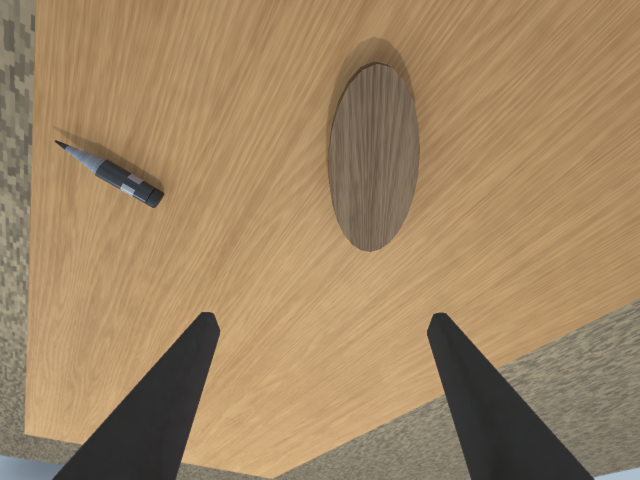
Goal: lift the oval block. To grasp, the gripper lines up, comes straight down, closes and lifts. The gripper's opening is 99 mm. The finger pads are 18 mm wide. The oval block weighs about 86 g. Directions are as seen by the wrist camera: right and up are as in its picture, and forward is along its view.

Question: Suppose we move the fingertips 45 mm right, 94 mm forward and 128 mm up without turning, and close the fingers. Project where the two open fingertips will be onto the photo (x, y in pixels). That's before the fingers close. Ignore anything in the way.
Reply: (315, 127) and (440, 127)

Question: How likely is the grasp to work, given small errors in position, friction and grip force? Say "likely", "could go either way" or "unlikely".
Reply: likely

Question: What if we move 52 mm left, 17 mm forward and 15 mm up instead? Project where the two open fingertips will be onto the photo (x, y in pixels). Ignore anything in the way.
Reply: (130, 285) and (318, 285)

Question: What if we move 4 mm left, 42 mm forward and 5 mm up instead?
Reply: (234, 293) and (396, 294)

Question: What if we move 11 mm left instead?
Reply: (194, 322) and (407, 323)

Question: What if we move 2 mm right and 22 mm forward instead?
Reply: (234, 310) and (417, 311)

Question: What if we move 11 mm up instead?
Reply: (217, 298) and (429, 299)

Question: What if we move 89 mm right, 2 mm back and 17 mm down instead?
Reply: (408, 359) and (625, 360)

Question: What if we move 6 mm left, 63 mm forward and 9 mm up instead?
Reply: (241, 282) and (385, 283)

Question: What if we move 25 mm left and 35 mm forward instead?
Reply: (196, 305) and (363, 305)
